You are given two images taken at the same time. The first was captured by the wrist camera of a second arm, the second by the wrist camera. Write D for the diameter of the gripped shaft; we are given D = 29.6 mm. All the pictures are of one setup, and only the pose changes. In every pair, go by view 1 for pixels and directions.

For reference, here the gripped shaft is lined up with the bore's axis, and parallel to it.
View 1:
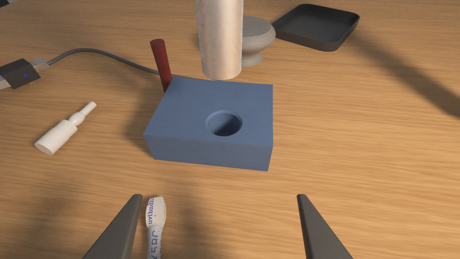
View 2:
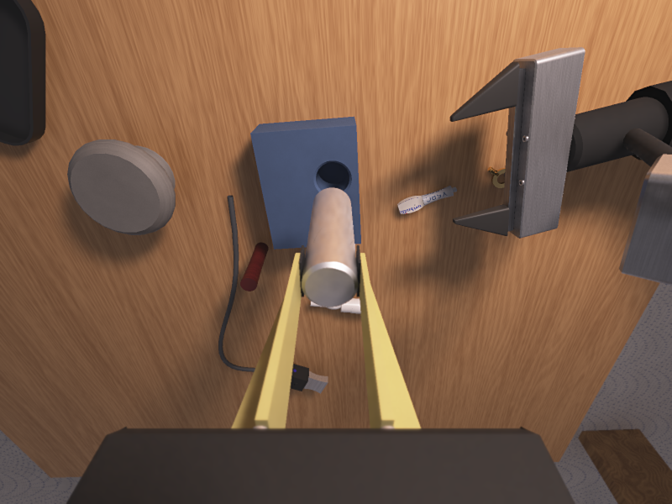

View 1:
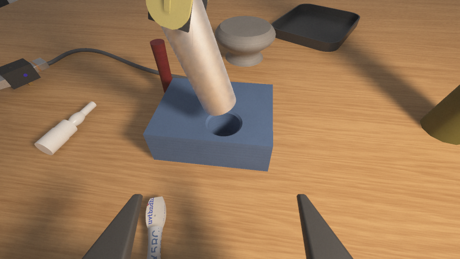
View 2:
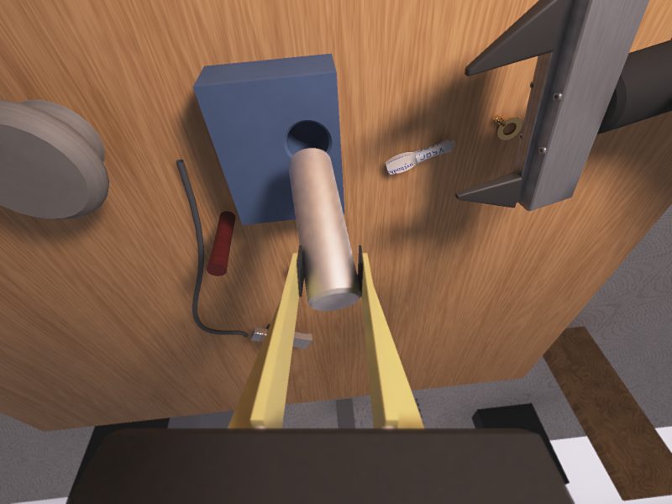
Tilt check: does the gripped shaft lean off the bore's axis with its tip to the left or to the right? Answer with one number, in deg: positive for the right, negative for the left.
15
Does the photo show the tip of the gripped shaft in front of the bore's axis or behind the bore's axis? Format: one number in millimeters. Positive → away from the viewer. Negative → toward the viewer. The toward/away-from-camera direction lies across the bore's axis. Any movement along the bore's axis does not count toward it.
1
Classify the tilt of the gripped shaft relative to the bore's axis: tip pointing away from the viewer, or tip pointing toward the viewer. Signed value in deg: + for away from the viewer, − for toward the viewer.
2
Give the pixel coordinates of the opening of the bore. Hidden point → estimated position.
(223, 122)
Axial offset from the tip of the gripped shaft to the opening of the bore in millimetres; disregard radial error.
22 mm
